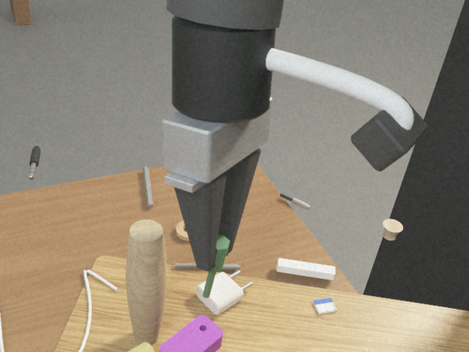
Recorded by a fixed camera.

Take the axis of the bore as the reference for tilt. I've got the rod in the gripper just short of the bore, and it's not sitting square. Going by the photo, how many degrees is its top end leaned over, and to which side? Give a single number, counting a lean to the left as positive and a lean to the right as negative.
-5°
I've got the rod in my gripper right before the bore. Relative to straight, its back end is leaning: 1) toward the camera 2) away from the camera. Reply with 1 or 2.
1
